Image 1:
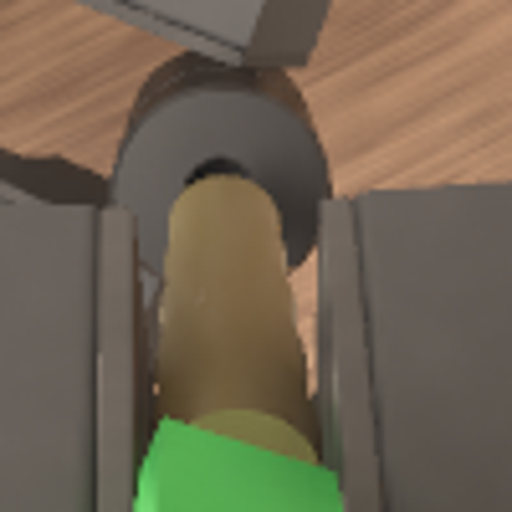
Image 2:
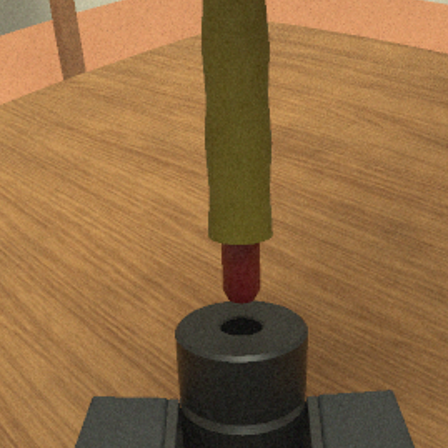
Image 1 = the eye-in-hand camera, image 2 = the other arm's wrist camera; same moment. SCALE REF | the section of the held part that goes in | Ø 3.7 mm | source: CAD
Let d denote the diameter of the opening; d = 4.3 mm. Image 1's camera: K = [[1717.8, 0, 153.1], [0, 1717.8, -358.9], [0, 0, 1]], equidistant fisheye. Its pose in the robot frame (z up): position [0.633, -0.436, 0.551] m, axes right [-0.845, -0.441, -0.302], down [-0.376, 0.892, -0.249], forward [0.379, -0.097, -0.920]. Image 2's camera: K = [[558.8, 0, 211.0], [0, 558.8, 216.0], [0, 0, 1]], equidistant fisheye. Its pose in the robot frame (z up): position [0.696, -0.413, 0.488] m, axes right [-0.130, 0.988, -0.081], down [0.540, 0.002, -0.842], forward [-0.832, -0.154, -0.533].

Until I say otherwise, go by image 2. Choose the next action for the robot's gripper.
It's lined up and straight, so slide it straight in.
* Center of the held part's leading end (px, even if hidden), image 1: (222, 205)
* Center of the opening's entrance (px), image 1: (221, 193)
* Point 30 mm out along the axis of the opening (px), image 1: (224, 325)
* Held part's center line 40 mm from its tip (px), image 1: (233, 426)
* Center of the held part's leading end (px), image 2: (241, 298)
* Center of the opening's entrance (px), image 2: (241, 325)
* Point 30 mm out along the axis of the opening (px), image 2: (232, 17)
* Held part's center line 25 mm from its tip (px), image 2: (235, 39)
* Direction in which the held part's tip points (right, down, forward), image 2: [0.03, 0.97, 0.25]
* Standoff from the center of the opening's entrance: 3.0 mm
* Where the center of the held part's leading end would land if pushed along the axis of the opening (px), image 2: (242, 324)
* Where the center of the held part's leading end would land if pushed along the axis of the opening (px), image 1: (222, 195)
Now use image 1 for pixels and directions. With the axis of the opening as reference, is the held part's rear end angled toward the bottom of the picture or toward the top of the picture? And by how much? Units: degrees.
0°
